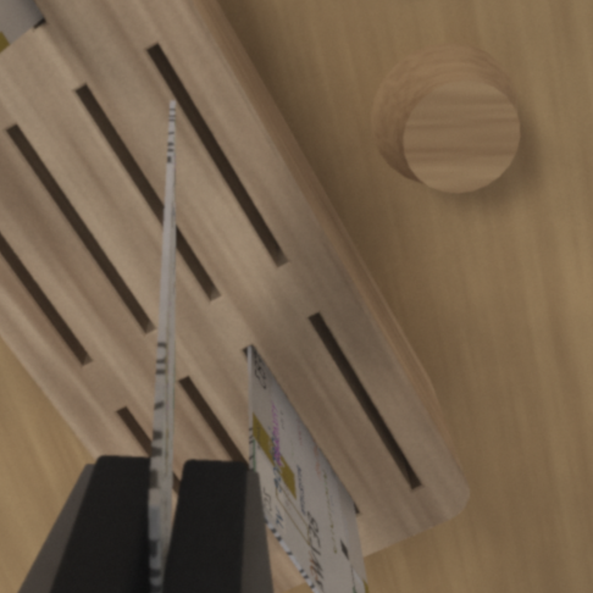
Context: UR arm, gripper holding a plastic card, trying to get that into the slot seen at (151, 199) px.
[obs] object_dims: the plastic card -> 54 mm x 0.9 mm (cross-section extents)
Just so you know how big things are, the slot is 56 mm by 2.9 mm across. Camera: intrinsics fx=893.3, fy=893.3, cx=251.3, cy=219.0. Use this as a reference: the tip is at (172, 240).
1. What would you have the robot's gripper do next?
Swing the plastic card's back end 5° left and 7° closer to the camera, pivoting on its tip. Roll it 31° counterclockwise, as seen from its back end. Move the plastic card 5.8 mm left and 6.2 mm farther from the camera. Then push it straight in.
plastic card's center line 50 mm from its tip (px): (166, 438)
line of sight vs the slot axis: 22°
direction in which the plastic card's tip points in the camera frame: [-0.06, -0.50, 0.86]
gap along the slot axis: 33.2 mm
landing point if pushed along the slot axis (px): (183, 178)
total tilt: 8°
